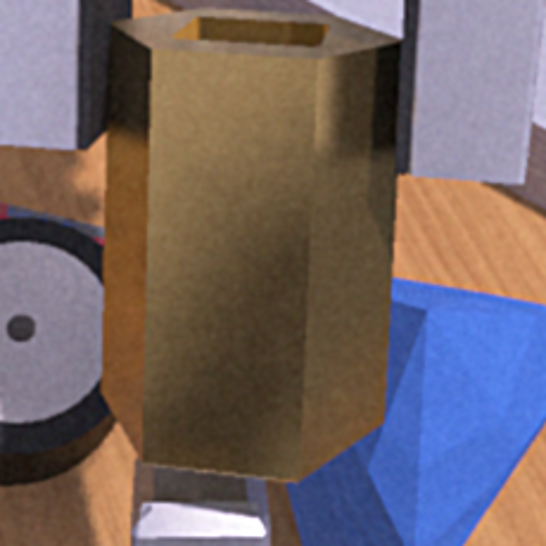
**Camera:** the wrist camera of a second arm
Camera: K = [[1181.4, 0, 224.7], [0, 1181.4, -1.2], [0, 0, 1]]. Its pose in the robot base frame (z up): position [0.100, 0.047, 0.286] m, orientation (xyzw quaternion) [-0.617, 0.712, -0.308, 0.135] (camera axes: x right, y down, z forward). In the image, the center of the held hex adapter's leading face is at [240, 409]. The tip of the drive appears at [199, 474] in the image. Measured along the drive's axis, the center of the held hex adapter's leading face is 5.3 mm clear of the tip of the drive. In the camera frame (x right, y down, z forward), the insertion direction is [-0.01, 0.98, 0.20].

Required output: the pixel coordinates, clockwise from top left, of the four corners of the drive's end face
[145, 443], [251, 441], [258, 507], [142, 509]

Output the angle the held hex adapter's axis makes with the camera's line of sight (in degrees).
63 degrees

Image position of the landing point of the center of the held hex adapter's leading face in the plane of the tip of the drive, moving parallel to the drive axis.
[239, 459]

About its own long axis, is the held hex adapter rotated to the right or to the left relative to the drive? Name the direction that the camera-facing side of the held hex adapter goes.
Left

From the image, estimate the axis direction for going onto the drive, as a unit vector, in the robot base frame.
[-0.66, 0.00, -0.75]

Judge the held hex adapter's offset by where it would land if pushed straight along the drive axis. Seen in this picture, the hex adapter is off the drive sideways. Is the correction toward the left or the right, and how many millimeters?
Toward the left, 4 mm

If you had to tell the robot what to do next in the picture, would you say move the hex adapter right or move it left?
I'd say move it left.

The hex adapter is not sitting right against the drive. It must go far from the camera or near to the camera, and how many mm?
Near to the camera, by 2 mm.

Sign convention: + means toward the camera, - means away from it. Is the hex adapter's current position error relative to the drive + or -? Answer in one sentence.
The error is -.

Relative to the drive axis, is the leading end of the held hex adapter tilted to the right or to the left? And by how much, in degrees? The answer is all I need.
Left, 2 degrees

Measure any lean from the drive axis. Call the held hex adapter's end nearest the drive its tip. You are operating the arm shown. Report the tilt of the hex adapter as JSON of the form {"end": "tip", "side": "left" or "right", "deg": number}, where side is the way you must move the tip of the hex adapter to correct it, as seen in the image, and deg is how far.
{"end": "tip", "side": "right", "deg": 2}

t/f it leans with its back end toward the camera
false

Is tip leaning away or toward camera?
toward

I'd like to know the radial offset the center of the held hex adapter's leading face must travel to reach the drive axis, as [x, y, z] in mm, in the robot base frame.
[-1.0, 4.3, 0.9]
